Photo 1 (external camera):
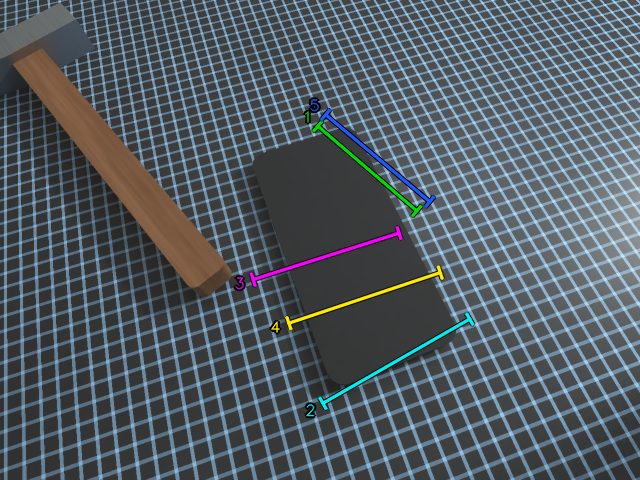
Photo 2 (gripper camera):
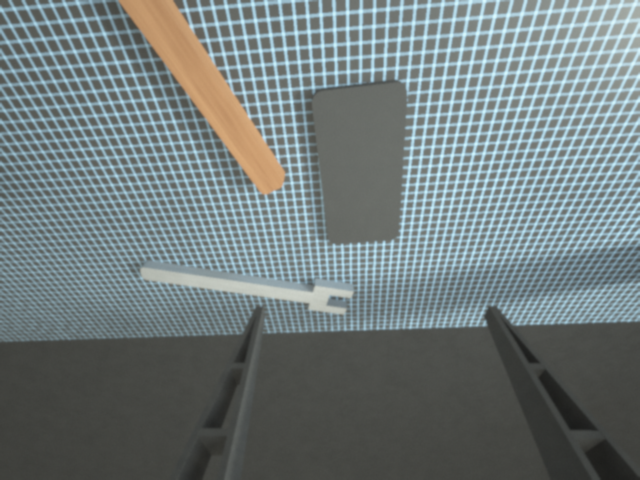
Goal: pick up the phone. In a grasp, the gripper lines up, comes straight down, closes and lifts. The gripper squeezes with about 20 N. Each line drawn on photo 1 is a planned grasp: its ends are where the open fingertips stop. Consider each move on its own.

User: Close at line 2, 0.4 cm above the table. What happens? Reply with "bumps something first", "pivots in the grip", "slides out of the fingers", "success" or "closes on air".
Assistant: slides out of the fingers

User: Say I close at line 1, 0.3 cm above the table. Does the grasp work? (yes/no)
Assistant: no

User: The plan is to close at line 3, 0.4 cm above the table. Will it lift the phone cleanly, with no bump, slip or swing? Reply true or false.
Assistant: false

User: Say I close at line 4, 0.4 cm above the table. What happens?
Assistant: It's held firmly, and lifts cleanly.
